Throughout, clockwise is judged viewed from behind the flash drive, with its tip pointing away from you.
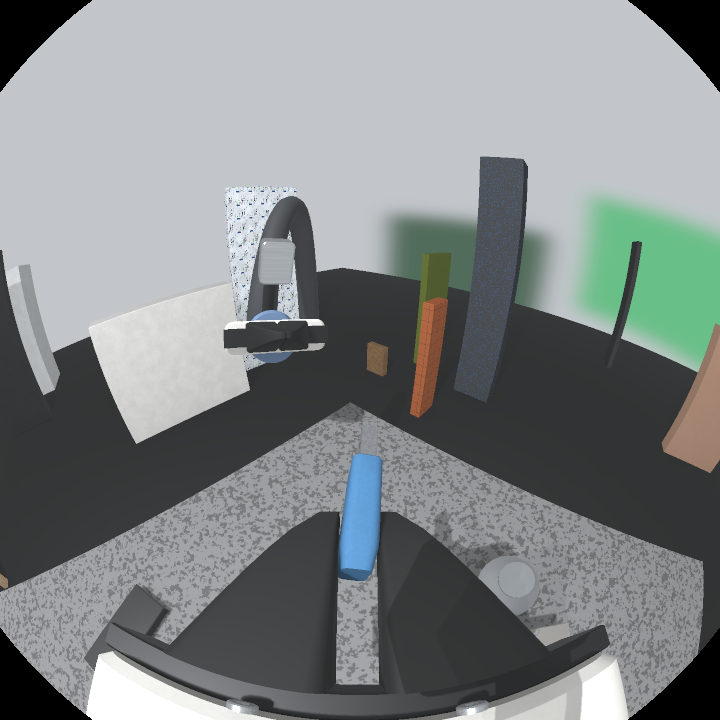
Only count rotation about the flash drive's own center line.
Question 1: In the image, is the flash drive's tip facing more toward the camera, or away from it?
Away

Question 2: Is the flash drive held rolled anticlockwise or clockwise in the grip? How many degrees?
Clockwise, 9°

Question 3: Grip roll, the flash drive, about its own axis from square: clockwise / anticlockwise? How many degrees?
Clockwise, 9°
